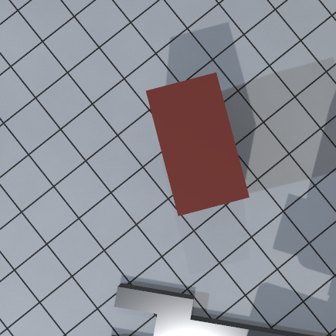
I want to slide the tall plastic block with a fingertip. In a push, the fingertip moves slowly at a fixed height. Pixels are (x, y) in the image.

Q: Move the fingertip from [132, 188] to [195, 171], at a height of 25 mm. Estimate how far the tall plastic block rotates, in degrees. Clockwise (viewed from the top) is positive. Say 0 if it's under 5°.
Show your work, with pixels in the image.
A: In the image, it goes mostly right.
The center of mass is at [200, 148].
The push's line passes below the center of mass.
Pushing right, below the center of mass, turns it counterclockwise.
Answer: -20
